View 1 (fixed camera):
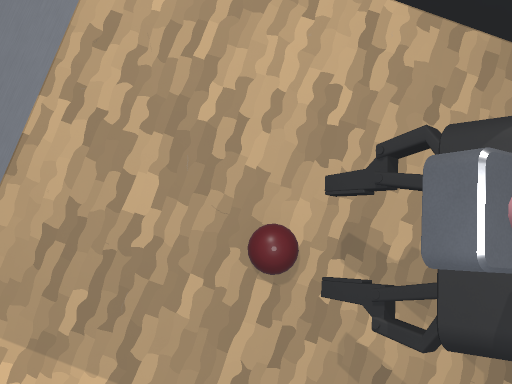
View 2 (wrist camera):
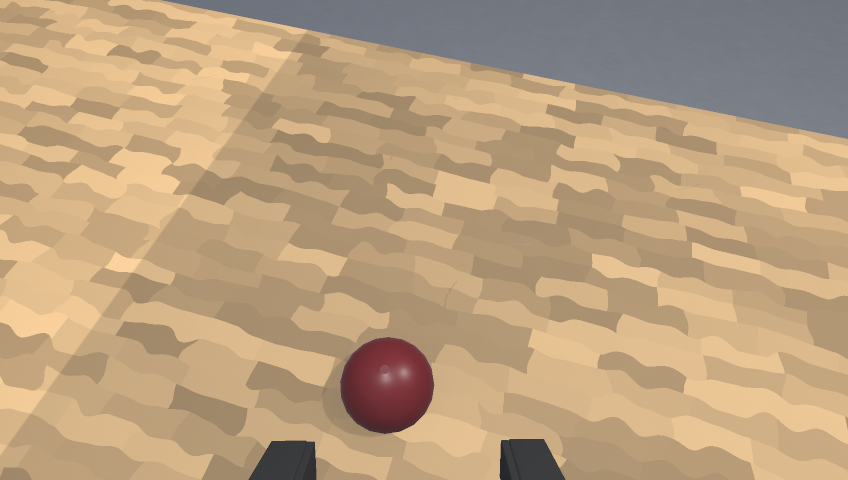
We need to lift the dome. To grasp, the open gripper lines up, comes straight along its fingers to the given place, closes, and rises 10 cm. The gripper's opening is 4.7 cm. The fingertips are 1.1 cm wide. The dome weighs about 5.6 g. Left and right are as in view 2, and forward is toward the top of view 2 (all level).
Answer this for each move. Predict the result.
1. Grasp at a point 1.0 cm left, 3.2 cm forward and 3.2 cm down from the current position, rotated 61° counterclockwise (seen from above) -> It's held firmly, and lifts cleanly.
